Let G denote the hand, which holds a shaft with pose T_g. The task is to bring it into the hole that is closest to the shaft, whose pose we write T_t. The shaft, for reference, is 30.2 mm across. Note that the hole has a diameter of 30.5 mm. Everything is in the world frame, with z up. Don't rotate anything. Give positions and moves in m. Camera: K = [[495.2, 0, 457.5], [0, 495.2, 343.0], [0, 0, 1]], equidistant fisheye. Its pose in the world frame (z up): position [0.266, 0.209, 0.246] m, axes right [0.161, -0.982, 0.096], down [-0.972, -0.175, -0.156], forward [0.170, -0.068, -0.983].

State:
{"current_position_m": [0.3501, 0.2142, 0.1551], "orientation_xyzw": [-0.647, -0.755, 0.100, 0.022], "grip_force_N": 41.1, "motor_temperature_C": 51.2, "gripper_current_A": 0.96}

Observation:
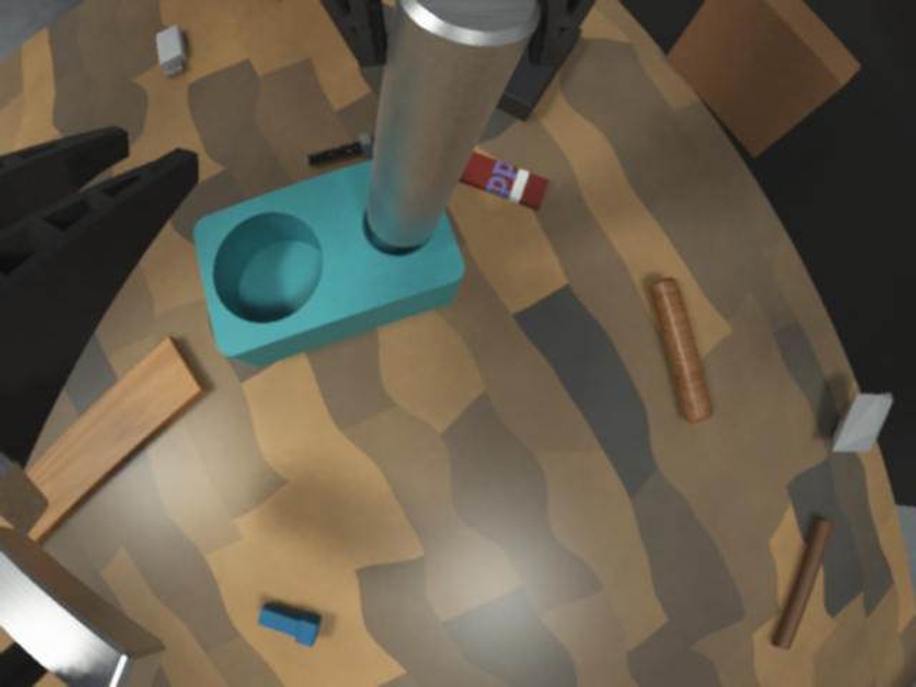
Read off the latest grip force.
41.1 N
